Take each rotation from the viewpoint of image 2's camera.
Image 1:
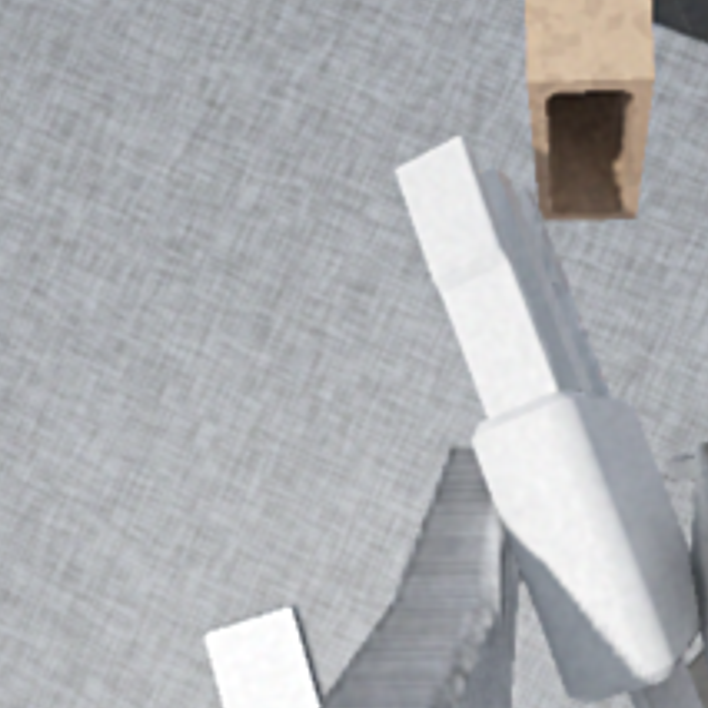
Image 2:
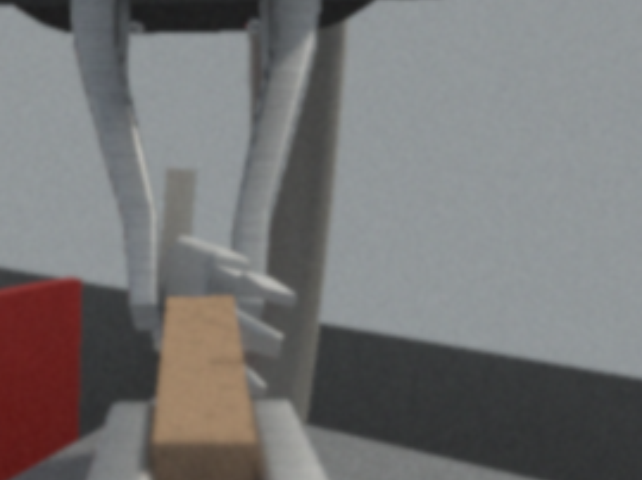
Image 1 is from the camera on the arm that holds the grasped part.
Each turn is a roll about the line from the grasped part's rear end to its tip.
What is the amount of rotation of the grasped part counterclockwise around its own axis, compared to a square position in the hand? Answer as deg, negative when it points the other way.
-17
